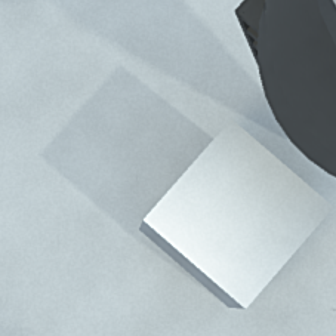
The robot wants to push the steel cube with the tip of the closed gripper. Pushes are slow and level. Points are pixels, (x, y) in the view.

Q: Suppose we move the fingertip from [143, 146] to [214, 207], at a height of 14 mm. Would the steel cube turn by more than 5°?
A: No
